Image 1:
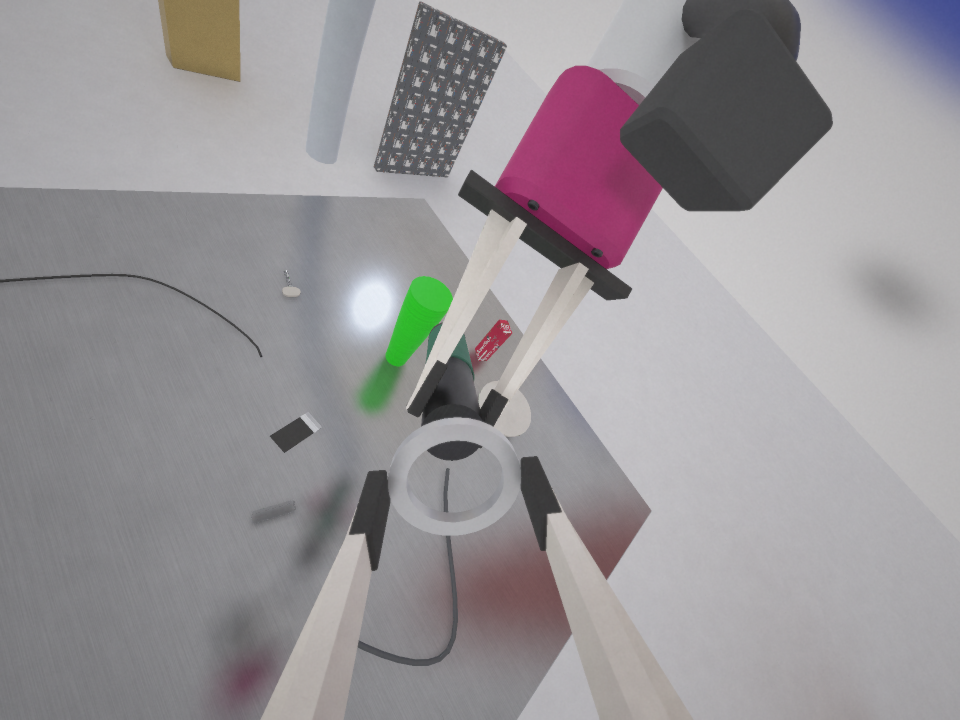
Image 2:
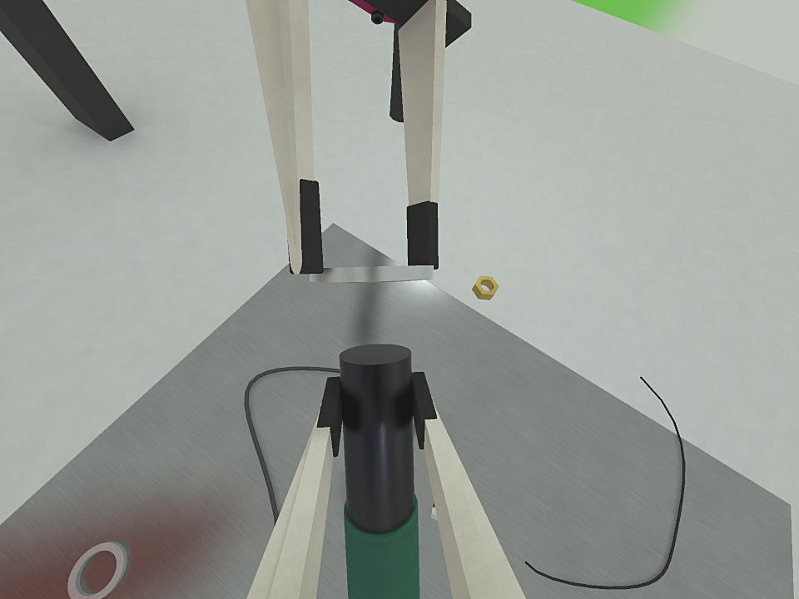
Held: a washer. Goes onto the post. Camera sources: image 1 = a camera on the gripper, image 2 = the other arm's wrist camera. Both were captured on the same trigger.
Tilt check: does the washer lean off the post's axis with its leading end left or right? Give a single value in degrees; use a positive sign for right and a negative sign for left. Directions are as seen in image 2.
0.0

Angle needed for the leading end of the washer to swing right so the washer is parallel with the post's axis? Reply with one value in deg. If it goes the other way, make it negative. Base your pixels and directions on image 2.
0.0

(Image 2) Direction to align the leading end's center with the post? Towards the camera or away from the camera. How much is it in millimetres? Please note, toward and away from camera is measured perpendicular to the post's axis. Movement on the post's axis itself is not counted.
0.0 mm

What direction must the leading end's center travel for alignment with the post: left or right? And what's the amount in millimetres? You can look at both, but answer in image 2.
0.0 mm
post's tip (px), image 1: (452, 433)
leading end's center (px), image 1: (455, 474)
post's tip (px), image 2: (375, 353)
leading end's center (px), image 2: (373, 279)
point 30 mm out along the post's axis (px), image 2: (372, 269)
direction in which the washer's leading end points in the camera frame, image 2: [0.03, 0.99, 0.11]
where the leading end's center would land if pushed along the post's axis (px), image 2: (375, 353)
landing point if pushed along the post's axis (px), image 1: (452, 433)

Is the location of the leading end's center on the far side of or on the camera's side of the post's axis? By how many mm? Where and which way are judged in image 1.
0.0 mm
